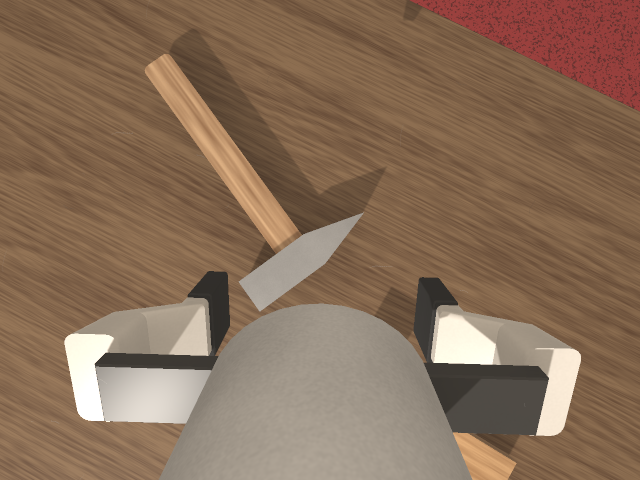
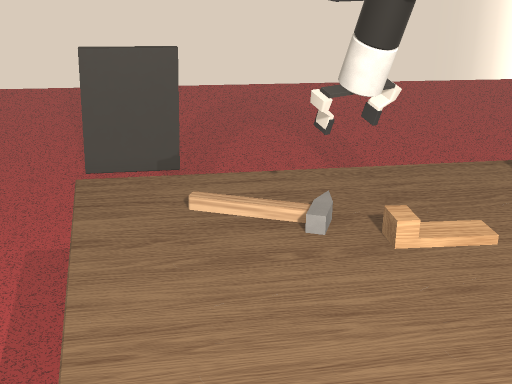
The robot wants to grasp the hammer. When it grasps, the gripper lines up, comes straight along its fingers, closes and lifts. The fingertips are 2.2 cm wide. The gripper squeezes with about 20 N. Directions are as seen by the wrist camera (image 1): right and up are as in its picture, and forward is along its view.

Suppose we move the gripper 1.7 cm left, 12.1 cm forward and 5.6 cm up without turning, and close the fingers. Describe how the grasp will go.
A finger hits the hammer on the way in.

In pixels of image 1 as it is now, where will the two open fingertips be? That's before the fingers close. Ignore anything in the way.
(246, 198) and (350, 201)

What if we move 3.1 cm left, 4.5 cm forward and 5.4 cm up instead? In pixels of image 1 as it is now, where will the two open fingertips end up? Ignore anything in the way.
(192, 185) and (336, 189)

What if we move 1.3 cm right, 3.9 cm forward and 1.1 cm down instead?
(272, 308) and (421, 313)

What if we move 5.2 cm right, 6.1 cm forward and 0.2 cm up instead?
(344, 278) and (478, 282)

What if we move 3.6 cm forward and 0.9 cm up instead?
(246, 271) and (397, 275)

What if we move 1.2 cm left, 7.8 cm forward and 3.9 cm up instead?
(240, 217) and (364, 220)

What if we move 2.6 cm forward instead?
(242, 291) and (401, 295)

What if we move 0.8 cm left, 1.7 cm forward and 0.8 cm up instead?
(221, 276) and (389, 281)
